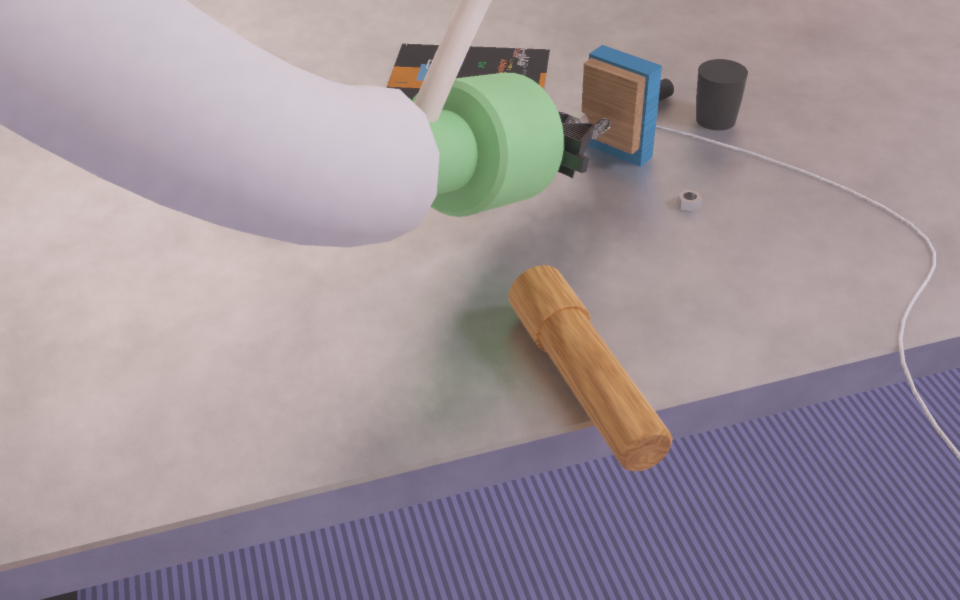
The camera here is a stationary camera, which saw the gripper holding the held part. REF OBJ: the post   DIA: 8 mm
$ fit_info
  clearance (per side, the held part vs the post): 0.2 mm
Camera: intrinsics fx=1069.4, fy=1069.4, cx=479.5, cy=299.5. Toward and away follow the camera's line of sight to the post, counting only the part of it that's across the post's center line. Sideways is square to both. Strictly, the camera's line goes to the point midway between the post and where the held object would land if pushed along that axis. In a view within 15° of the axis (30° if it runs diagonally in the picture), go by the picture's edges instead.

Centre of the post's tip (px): (592, 133)
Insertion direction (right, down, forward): [0.63, -0.52, 0.58]
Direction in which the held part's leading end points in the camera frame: [0.62, -0.57, 0.54]
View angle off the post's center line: 45°
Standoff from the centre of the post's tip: 2.0 mm
